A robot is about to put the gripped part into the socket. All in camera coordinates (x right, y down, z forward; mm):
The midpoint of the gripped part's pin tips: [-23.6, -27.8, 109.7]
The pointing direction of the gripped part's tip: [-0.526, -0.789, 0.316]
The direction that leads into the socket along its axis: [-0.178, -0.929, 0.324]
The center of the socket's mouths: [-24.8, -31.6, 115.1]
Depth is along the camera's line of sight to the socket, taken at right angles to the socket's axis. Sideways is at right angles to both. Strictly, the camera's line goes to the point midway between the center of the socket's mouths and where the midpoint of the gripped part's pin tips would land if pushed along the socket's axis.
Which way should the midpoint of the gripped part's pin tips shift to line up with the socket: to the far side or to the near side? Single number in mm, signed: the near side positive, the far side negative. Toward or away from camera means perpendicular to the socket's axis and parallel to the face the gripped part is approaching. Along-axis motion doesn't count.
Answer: -3.9
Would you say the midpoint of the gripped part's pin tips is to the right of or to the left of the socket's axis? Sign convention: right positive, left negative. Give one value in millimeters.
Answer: -0.2
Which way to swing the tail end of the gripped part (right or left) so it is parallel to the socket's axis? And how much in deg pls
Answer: Left, 21°
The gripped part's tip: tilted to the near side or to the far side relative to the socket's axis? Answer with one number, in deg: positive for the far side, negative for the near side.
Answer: 5
